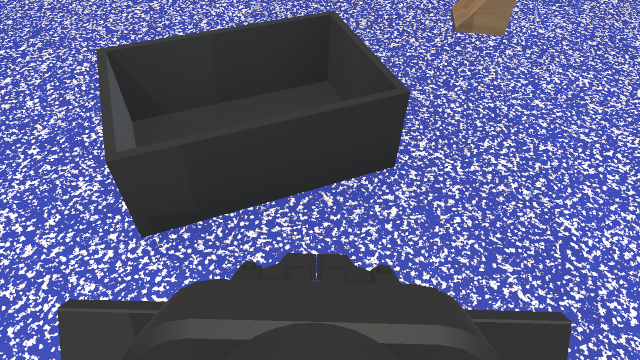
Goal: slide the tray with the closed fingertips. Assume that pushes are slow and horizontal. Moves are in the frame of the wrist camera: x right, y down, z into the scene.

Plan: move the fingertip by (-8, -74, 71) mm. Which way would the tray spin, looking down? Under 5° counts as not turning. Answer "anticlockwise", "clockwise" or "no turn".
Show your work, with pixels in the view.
The push goes from (316, 266) to (302, 103).
In the view, it goes mostly up.
The center of mass is at (251, 118). Projected to the push's height, it's at (252, 124).
The push's line passes right of the center of mass.
Pushing up, right of the center of mass, turns it counterclockwise.
Answer: anticlockwise
